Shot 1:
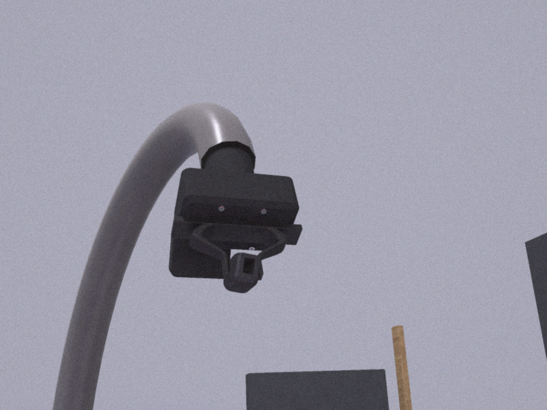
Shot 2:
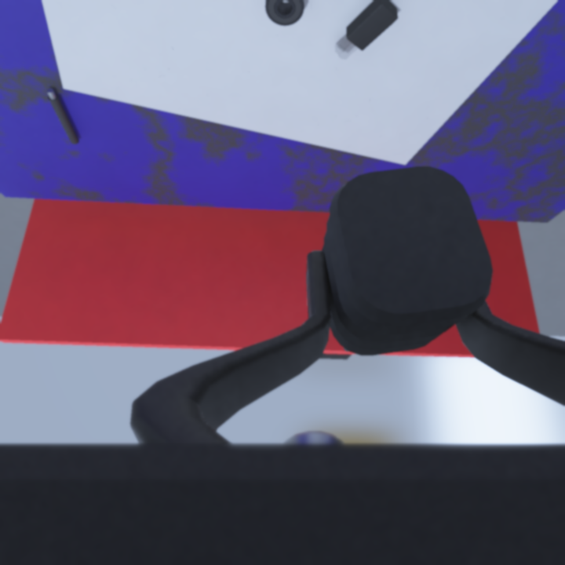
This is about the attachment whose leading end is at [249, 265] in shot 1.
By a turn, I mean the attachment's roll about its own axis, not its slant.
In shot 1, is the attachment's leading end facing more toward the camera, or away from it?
Toward
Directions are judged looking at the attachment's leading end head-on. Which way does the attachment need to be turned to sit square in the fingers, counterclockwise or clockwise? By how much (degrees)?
8.2° counterclockwise
